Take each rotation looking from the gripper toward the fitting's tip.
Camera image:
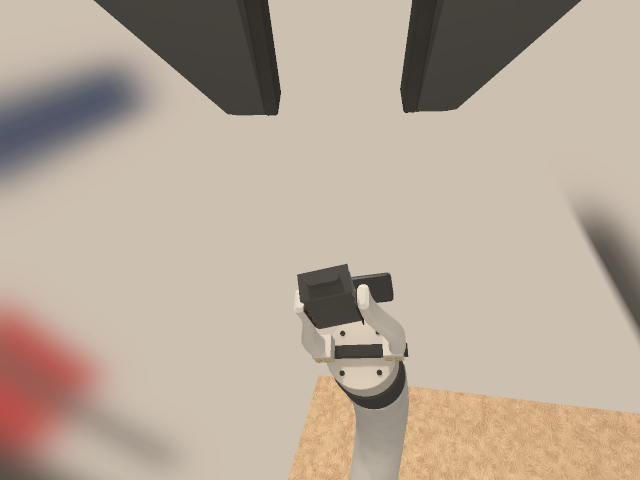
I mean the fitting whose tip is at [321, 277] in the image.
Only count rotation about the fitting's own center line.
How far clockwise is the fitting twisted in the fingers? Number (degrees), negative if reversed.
+10
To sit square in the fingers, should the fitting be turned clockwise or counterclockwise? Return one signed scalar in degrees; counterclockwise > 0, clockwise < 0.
+10
